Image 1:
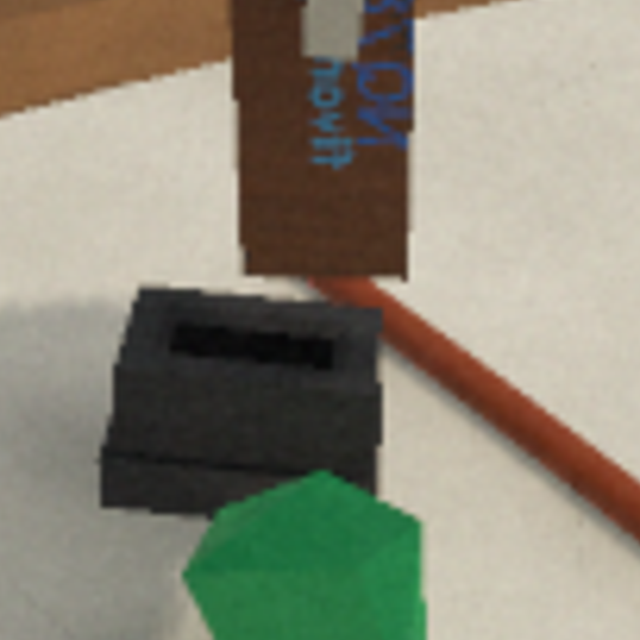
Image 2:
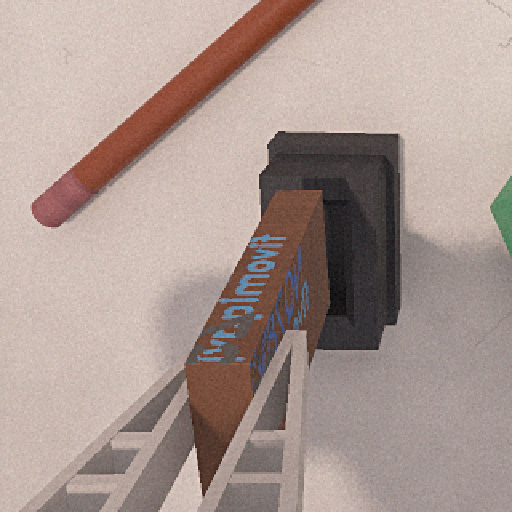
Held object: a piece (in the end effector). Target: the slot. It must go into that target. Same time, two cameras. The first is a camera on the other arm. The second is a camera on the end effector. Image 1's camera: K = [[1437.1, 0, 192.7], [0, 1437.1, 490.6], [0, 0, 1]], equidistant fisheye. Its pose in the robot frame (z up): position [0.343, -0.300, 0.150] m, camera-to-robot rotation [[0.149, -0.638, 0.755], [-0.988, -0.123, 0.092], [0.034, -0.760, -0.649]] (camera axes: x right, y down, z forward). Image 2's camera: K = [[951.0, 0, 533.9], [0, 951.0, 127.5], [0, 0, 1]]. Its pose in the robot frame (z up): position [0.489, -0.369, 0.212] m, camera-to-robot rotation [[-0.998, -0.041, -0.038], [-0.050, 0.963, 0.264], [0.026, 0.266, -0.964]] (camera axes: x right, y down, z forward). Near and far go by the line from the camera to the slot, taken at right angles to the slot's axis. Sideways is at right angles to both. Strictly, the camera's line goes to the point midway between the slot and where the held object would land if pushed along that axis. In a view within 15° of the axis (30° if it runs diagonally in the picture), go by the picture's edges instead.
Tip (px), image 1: [325, 263]
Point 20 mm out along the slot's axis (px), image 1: [261, 224]
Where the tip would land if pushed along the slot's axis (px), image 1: [317, 343]

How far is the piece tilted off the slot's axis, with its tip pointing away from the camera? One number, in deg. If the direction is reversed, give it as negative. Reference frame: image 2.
-4

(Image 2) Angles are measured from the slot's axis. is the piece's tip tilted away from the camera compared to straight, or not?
no

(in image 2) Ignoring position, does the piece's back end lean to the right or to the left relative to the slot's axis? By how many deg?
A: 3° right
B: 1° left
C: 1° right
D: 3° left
A
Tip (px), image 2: [303, 248]

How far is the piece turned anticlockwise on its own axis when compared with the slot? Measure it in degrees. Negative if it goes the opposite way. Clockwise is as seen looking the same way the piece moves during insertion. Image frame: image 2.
1

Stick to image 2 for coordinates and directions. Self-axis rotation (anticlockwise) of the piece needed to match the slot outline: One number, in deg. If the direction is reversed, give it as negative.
-1
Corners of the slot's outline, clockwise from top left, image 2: [295, 208], [341, 209], [344, 320], [299, 319]
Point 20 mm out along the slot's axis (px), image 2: [300, 308]
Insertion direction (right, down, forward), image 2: [-0.03, -0.27, 0.96]
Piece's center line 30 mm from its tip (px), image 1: [324, 78]
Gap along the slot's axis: 14.3 mm
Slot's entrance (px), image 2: [320, 265]

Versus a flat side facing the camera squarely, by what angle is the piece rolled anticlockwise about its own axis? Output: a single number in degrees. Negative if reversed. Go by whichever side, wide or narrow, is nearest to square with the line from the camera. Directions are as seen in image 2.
23
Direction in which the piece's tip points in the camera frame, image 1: [0.05, 0.76, 0.65]

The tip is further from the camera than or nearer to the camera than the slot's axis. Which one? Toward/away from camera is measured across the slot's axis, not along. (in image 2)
Nearer

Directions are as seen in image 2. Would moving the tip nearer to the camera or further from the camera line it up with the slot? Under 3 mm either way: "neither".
Further
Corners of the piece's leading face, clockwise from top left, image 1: [245, 247], [406, 250], [407, 281], [241, 277]
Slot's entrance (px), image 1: [253, 336]
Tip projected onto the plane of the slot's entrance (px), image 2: [318, 221]
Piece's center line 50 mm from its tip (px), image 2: [237, 410]
